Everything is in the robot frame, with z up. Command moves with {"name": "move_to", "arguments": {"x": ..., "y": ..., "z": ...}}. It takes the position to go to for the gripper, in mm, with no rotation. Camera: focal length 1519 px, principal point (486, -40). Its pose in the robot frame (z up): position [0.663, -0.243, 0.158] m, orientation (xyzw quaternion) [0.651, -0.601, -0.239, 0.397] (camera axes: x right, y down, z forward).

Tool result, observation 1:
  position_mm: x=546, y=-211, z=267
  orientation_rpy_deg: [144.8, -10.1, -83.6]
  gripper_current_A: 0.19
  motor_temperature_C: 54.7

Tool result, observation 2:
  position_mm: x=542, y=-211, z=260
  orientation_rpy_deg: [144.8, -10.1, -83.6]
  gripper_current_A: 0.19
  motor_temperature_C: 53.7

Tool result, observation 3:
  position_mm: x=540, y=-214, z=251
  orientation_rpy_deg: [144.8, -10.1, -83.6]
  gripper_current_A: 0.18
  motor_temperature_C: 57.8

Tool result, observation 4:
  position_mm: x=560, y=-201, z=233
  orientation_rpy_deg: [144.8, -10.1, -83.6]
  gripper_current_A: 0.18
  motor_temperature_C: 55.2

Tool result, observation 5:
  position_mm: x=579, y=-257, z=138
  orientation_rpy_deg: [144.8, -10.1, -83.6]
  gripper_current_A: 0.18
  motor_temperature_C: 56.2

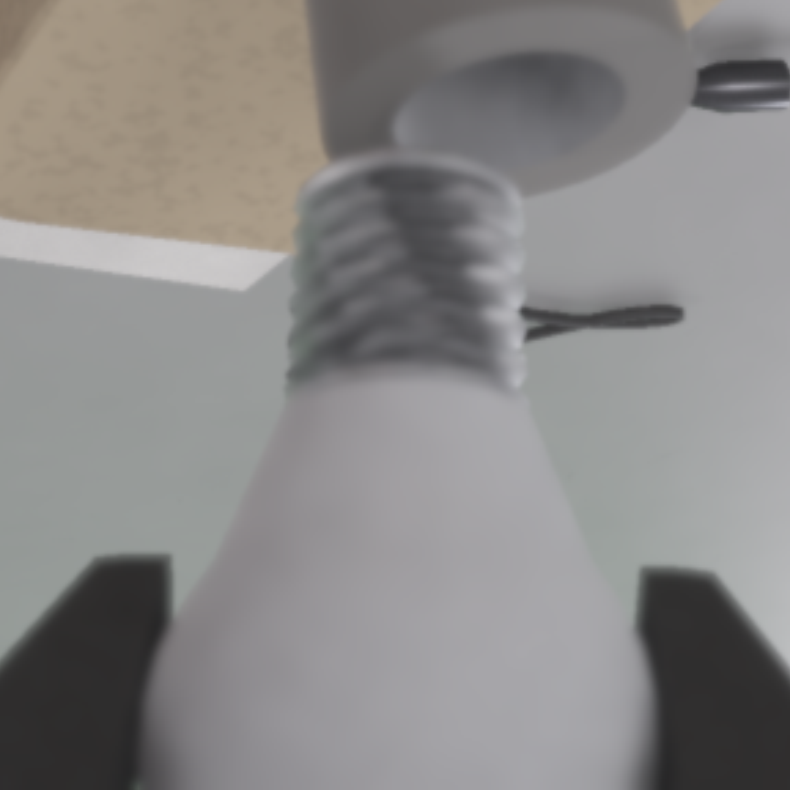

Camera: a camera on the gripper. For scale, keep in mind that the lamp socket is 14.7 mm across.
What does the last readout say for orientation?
[144.8, -10.1, -83.6]

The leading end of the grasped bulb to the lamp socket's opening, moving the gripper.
{"name": "move_to", "arguments": {"x": 581, "y": -264, "z": 134}}

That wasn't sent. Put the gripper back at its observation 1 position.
{"name": "move_to", "arguments": {"x": 546, "y": -211, "z": 267}}
